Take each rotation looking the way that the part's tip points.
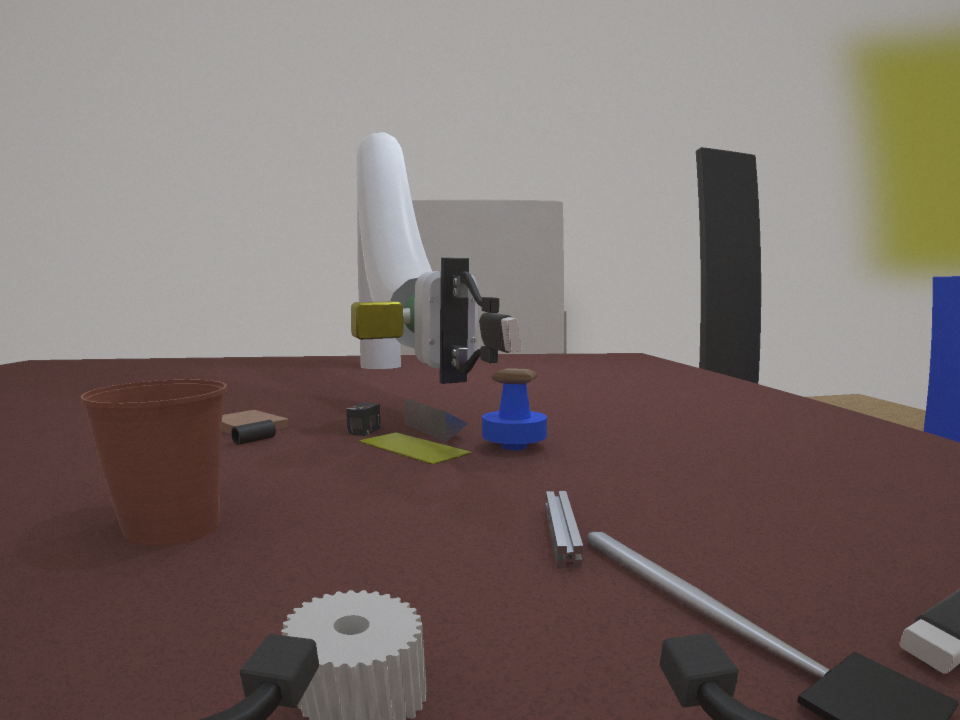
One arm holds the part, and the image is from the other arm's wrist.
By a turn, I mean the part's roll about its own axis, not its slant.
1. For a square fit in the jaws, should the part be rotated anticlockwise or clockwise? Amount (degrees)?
10° anticlockwise
